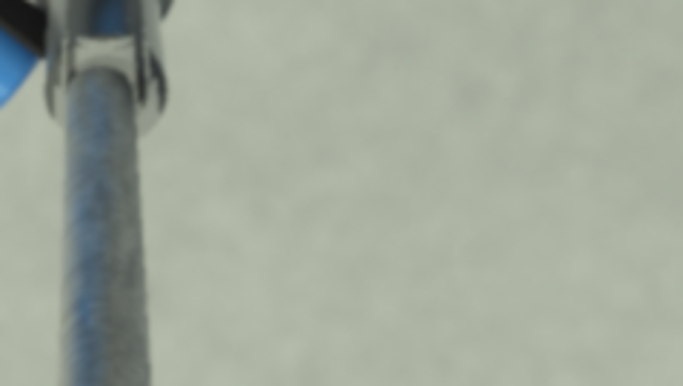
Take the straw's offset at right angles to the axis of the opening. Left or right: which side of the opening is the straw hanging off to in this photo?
left
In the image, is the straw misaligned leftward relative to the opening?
Yes
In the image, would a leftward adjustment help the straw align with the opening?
No
